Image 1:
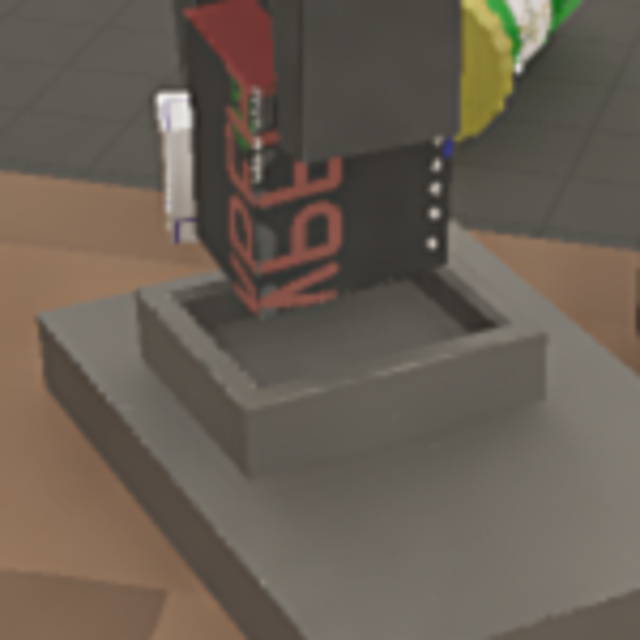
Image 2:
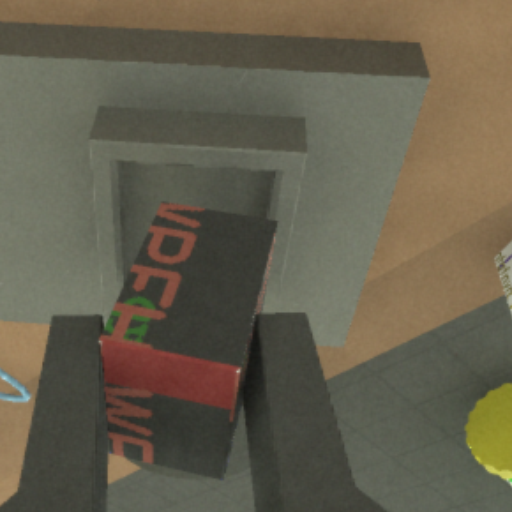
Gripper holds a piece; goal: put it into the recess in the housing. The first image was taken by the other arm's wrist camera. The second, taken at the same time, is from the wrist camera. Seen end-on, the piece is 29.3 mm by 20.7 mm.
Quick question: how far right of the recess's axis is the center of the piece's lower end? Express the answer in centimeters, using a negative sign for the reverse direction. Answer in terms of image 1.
-0.23

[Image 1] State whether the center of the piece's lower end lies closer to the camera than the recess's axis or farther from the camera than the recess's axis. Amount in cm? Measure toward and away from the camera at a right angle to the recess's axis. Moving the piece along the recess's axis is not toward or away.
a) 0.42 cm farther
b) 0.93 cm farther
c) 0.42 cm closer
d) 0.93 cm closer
a

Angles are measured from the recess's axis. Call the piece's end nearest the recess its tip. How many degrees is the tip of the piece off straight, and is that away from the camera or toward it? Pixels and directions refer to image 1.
10°, away from the camera

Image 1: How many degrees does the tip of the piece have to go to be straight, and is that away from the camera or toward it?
10°, toward the camera

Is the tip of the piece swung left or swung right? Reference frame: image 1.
It's swung left.

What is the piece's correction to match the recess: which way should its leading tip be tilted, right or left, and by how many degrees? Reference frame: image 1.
Right, 2 degrees
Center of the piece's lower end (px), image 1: (320, 252)
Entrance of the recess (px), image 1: (338, 308)
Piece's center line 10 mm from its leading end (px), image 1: (320, 192)
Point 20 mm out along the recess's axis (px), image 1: (334, 176)
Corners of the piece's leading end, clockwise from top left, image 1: (199, 238), (378, 190), (442, 266), (259, 318)
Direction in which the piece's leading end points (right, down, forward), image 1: [-0.07, 0.66, 0.75]
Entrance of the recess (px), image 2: (191, 249)
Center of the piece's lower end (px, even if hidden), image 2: (213, 272)
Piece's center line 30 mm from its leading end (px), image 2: (175, 389)
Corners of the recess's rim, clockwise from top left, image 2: (116, 165), (276, 175), (253, 318), (123, 308)
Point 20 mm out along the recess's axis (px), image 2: (183, 323)
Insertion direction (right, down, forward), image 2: [0.10, -0.76, 0.64]
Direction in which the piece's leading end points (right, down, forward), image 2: [0.26, -0.71, 0.65]
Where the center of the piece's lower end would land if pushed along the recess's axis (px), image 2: (215, 249)
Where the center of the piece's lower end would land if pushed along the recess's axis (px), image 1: (322, 294)

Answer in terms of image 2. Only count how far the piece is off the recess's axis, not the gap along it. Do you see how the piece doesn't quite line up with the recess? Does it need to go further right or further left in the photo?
It needs to go further left.

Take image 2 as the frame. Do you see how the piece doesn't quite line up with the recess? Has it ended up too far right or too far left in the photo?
It's ended up too far right.
